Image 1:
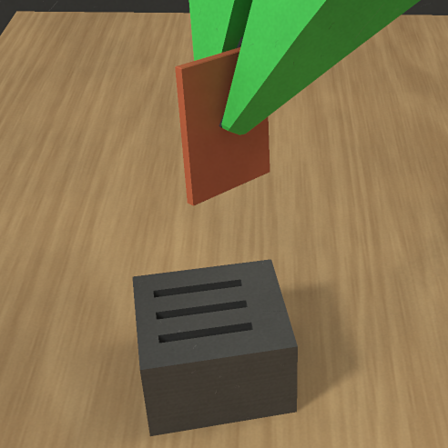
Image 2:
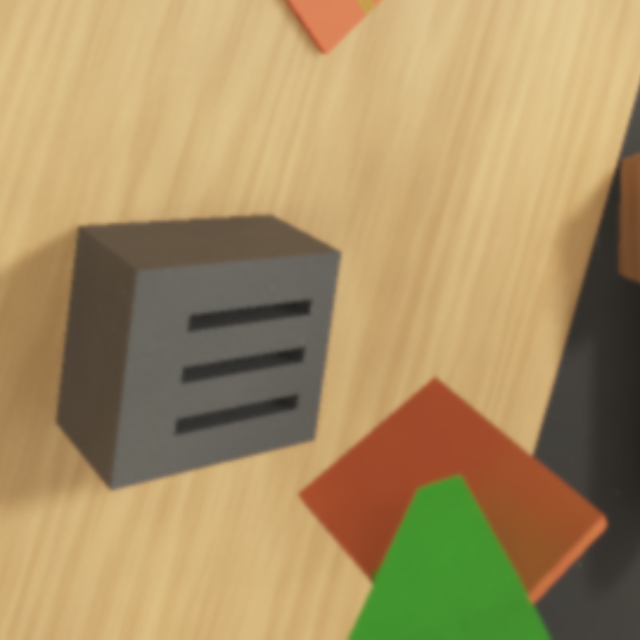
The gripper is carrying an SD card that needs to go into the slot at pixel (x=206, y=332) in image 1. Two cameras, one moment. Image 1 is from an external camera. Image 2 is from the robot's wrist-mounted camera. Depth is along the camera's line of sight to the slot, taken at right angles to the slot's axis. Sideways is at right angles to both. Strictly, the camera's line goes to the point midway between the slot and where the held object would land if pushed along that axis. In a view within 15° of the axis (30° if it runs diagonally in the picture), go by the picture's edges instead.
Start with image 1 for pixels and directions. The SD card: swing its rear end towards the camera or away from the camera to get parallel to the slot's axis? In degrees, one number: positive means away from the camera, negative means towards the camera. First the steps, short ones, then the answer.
If it were straight, the SD card would be seen about 57° from end-on
It's seen about 63° from end-on
Its rear end leans 63 - 57 = 6° away from the camera, so its leading end points towards the camera
Final answer: -6

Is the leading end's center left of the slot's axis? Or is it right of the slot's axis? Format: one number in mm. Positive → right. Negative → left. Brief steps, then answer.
Leading end at (230, 187), slot at (206, 332)
Gap along the axis ≈ 45.7 mm
Pushed straight in, it lands at (237, 329)
Its miss has a component of 31.3 px right
Scale that way ≈ 3.78 px/mm
Offset = 31.3 / 3.78 = 8.3 mm
Final answer: 8.3

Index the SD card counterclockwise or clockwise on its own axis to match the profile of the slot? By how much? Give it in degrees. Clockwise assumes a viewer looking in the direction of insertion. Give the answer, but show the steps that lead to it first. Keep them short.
Across its leading end, its midline runs from (190, 205) to (267, 171)
Matched to the slot, that would run from (178, 192) to (280, 182)
So it's rolled about 34° counterclockwise
Final answer: 34° clockwise

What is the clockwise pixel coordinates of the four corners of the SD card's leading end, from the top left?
(187, 203), (264, 170), (270, 172), (193, 206)

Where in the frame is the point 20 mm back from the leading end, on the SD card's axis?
(225, 106)

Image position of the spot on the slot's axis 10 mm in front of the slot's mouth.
(203, 304)

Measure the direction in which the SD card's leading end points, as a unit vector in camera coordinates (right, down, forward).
[-0.01, 0.87, 0.50]

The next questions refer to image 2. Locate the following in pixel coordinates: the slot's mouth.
(252, 314)

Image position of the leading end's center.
(370, 436)

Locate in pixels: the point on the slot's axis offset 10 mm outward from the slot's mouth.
(282, 335)

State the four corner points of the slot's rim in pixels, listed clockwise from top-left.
(189, 315), (312, 298), (309, 314), (187, 332)

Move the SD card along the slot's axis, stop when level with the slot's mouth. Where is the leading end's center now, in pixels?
(211, 316)
